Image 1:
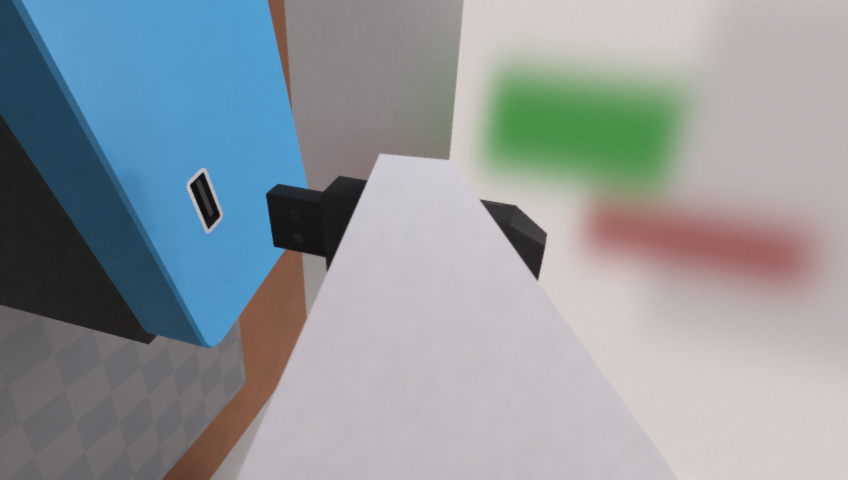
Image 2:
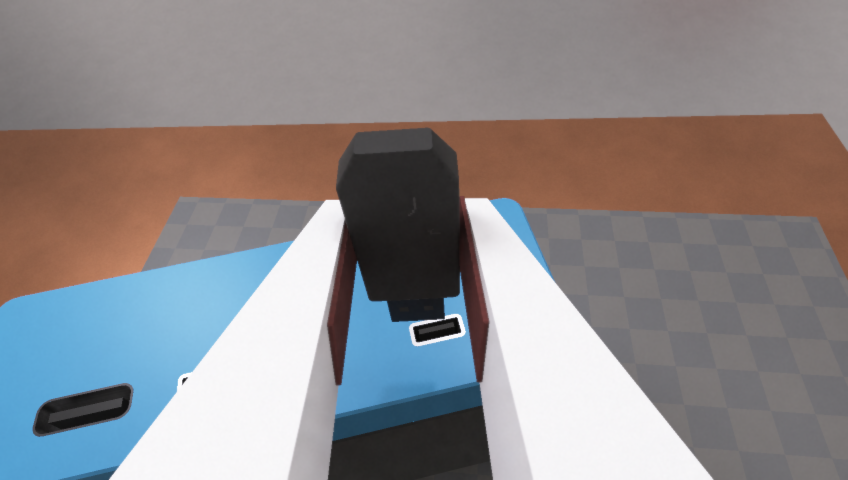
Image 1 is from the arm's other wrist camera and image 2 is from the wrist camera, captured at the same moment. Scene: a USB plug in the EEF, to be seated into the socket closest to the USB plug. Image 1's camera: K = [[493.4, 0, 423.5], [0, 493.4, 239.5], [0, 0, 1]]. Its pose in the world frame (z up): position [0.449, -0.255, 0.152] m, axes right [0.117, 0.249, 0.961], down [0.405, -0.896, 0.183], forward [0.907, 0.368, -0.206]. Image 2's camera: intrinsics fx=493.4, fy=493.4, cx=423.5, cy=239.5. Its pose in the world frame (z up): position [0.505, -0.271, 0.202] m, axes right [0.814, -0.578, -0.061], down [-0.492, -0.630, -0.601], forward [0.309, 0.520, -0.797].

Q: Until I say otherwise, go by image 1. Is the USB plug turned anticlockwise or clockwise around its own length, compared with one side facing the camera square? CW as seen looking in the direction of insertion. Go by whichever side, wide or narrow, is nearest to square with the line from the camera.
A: anticlockwise
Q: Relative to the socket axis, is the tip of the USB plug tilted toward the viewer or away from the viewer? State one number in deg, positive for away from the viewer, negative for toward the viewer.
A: 0
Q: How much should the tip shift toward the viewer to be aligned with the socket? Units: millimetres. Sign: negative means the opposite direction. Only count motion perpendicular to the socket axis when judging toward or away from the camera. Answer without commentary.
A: -6.8
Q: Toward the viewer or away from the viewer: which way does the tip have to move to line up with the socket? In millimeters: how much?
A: away, 6.8 mm
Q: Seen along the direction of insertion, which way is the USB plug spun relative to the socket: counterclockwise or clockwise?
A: It's spun clockwise.
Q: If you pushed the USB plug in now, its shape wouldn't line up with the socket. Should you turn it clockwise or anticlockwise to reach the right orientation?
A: Turn it anticlockwise.
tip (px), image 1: [275, 215]
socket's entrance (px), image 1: [205, 201]
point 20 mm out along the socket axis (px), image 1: [289, 217]
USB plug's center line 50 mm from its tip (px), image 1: [534, 265]
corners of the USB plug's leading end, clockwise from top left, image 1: [264, 193], [277, 182], [284, 235], [273, 247]
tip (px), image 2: [418, 312]
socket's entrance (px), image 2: [437, 329]
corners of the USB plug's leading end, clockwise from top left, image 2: [391, 305], [444, 302], [445, 319], [391, 322]
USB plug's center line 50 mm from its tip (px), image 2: [393, 145]
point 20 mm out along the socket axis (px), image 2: [433, 290]
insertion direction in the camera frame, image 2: [0.06, 0.60, 0.80]
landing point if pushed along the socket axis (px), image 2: [423, 350]
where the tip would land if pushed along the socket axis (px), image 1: [184, 198]
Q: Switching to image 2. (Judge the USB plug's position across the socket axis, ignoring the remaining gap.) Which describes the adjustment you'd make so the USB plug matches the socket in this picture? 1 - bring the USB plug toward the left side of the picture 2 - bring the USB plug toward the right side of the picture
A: 2
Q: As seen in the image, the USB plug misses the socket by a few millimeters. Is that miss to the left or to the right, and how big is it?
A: To the left, 4.1 mm
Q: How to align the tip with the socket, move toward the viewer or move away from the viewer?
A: away
